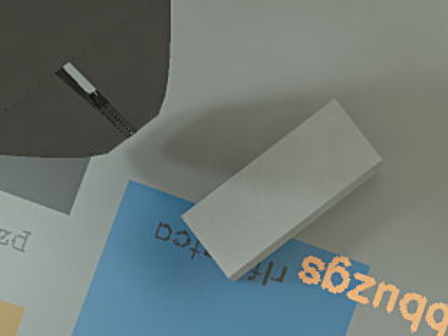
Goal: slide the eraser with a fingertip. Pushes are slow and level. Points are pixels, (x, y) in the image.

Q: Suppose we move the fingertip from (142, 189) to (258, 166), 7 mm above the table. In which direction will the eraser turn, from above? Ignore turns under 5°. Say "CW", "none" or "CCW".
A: none
